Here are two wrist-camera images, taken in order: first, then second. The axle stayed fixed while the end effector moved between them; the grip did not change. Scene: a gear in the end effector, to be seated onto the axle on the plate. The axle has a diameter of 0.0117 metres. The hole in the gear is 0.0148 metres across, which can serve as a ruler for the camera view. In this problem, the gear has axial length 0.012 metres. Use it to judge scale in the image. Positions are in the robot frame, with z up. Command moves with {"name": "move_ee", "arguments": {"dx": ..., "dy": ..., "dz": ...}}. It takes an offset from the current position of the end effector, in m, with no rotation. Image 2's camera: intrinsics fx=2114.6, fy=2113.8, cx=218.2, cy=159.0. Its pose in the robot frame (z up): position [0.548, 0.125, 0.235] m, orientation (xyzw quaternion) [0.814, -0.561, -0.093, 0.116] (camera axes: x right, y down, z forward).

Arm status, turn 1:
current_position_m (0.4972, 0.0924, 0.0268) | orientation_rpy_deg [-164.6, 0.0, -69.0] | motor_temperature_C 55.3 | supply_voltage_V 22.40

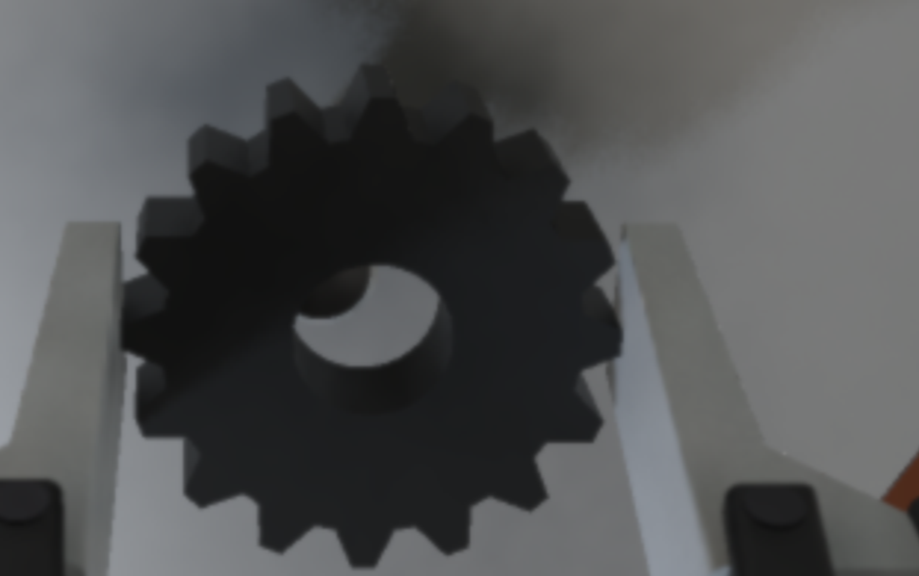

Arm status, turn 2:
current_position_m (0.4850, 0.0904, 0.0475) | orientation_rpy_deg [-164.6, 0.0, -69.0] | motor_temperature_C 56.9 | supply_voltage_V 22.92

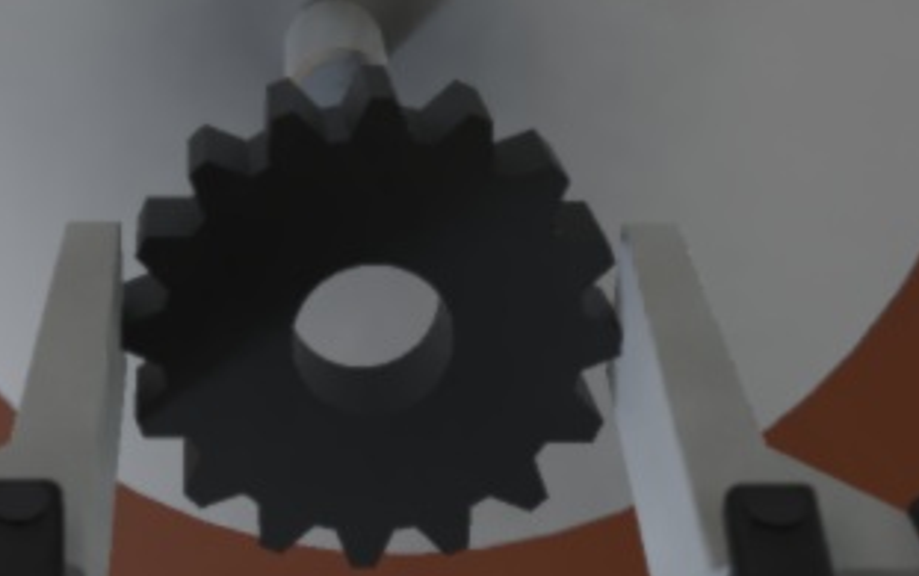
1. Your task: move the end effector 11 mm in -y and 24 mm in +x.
{"name": "move_ee", "arguments": {"dx": 0.0240, "dy": -0.0110, "dz": 0.0000}}
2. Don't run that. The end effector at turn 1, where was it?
(0.4972, 0.0924, 0.0268)
